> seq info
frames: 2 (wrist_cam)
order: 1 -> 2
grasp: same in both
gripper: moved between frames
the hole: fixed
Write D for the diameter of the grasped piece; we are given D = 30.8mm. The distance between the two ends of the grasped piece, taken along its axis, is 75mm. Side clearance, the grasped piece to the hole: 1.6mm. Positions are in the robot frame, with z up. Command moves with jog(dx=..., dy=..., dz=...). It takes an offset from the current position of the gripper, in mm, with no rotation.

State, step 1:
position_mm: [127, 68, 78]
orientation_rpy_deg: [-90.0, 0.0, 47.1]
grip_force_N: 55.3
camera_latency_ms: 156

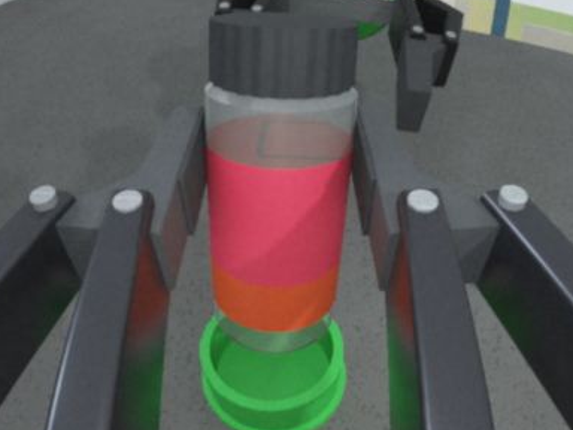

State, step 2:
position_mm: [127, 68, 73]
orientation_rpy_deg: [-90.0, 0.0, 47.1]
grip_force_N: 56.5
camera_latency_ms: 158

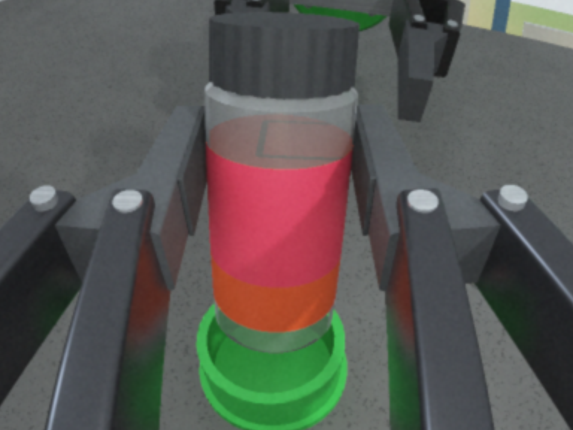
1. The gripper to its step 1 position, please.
jog(dx=0, dy=0, dz=5)
